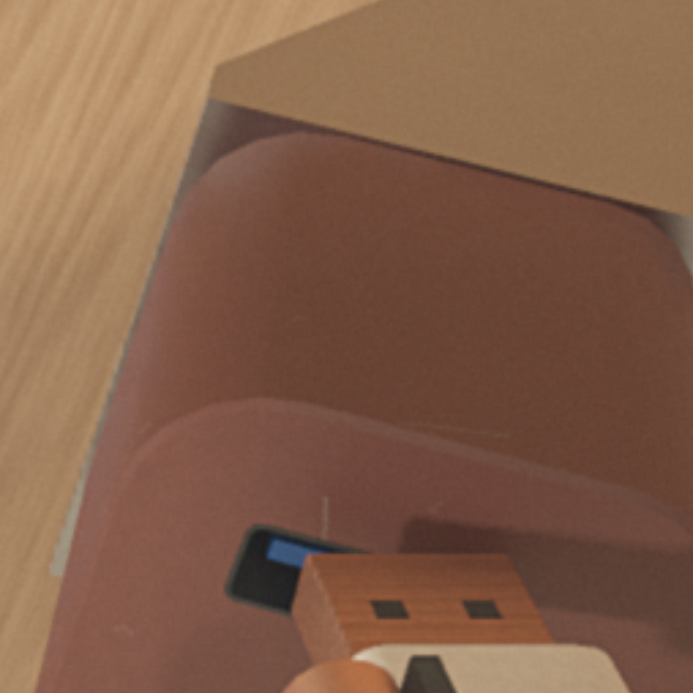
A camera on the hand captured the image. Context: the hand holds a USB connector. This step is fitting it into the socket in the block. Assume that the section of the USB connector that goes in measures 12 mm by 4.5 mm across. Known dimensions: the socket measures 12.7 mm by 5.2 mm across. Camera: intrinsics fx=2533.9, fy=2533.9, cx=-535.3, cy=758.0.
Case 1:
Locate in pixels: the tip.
(398, 582)
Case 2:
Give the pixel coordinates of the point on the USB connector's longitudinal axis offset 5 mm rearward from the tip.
(422, 633)
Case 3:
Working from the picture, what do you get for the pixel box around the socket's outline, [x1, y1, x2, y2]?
[227, 525, 463, 651]
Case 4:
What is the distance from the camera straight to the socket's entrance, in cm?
16.5 cm
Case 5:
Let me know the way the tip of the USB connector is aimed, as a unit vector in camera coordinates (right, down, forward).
[0.00, -0.64, 0.77]
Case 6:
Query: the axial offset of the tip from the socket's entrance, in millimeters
3.2
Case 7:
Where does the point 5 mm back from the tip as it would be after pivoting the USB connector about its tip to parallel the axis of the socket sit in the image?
(395, 627)
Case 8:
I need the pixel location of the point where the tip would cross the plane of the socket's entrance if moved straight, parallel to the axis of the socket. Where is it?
(399, 554)
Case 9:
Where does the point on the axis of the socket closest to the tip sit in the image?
(340, 616)
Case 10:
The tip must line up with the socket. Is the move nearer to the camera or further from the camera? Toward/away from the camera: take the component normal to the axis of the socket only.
Further
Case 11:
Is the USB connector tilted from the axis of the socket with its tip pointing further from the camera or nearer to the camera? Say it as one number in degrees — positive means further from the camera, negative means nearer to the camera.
-5
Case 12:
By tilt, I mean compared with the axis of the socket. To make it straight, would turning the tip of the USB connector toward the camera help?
No
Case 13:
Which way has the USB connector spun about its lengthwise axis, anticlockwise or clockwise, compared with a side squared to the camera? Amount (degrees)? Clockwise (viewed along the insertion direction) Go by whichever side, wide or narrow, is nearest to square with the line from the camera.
32° clockwise
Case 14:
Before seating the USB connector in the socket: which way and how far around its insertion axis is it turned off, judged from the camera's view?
counterclockwise 7°
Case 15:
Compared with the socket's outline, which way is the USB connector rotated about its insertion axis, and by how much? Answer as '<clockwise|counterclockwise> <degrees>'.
counterclockwise 7
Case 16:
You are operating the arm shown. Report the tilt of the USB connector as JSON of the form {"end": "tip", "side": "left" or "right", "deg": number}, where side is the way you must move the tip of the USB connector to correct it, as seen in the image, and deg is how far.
{"end": "tip", "side": "right", "deg": 17}
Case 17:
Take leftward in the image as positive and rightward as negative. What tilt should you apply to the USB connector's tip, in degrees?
-17°
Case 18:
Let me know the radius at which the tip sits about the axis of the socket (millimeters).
4.0
